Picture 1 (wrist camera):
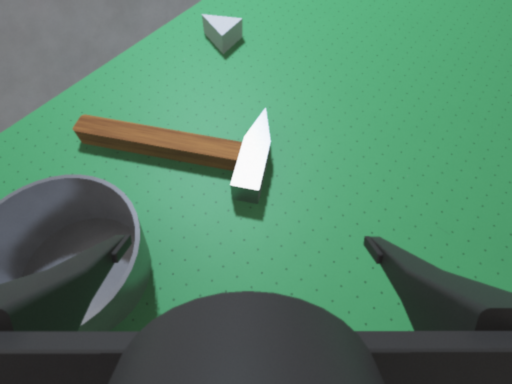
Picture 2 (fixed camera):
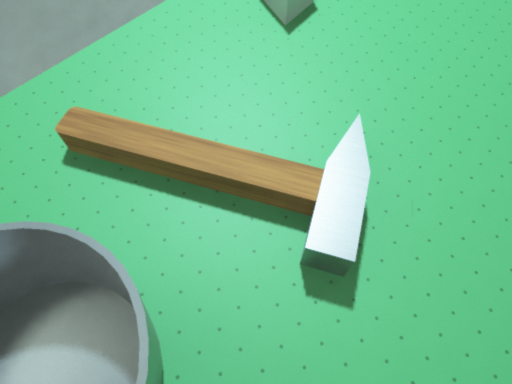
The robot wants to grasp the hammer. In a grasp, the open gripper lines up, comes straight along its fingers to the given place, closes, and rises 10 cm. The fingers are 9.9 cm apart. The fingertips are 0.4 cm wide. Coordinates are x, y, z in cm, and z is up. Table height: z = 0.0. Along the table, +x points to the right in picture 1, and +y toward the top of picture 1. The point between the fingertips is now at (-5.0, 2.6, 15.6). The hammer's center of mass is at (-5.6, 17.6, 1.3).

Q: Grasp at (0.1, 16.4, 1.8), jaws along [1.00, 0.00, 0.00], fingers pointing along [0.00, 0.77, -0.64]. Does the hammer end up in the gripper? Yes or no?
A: No
